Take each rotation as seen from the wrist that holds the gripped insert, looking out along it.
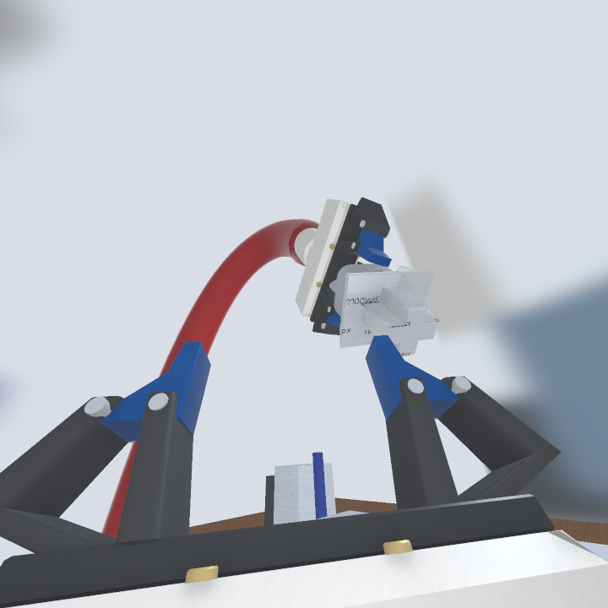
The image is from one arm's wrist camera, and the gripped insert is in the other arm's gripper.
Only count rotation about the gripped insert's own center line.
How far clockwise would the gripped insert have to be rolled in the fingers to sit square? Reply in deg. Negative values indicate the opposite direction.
-16
